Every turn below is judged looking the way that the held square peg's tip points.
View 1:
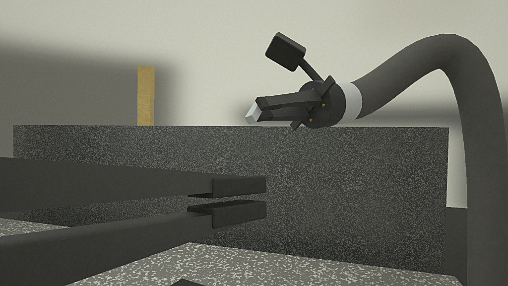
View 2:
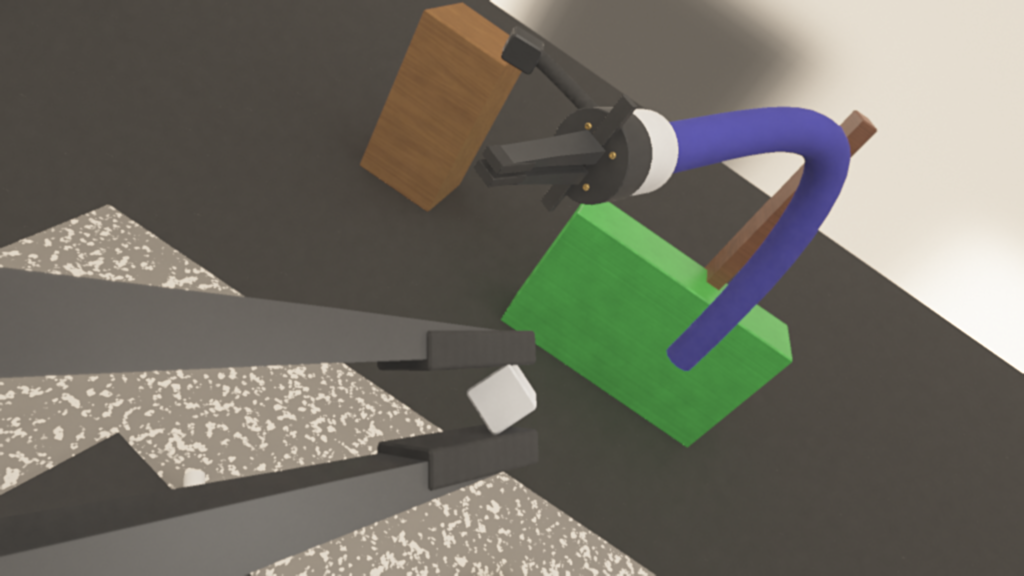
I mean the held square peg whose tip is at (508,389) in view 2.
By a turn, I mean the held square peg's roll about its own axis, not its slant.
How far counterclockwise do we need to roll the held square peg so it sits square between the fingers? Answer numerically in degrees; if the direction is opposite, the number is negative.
-32
